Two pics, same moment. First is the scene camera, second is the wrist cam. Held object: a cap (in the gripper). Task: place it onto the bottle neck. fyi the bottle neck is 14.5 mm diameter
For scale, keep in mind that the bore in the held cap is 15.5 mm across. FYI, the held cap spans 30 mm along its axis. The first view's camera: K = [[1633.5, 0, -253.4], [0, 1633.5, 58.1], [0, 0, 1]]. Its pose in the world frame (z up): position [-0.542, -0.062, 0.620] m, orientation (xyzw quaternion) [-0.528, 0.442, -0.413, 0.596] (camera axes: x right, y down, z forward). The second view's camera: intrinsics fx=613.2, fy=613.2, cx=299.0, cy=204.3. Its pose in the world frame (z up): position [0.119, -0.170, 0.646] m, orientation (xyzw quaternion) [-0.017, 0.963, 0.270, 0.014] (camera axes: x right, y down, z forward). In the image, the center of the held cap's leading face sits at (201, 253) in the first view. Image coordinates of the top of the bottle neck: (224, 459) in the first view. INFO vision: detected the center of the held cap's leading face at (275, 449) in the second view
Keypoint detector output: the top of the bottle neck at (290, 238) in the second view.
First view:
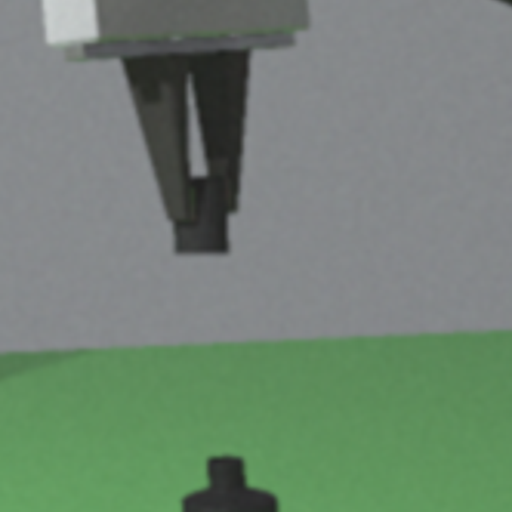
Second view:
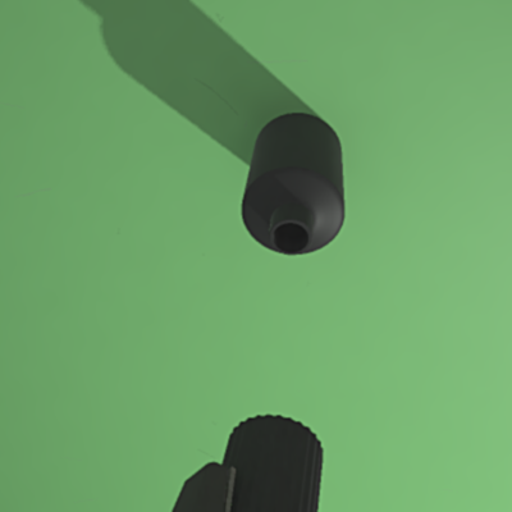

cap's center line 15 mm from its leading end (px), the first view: (200, 215)
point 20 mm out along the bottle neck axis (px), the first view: (219, 407)
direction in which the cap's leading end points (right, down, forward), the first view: [0.01, 0.99, -0.11]
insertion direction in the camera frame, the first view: [0.09, 0.99, -0.05]
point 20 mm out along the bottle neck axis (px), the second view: (287, 275)
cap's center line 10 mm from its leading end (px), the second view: (268, 489)
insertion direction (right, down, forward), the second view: [0.04, -0.52, 0.85]
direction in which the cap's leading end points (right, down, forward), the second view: [0.11, -0.46, 0.88]
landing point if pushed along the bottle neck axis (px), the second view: (292, 239)
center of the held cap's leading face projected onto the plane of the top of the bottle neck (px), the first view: (223, 459)
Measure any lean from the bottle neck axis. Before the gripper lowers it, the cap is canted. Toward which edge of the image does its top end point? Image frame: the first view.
Right
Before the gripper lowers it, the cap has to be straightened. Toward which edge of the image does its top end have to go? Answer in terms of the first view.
Left
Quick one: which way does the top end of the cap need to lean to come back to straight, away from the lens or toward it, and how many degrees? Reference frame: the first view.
Toward the lens, 5°
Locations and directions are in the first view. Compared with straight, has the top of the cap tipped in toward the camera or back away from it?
It has tipped 5 degrees back away from the camera.
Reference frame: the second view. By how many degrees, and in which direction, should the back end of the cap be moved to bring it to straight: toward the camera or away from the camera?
4°, away from the camera
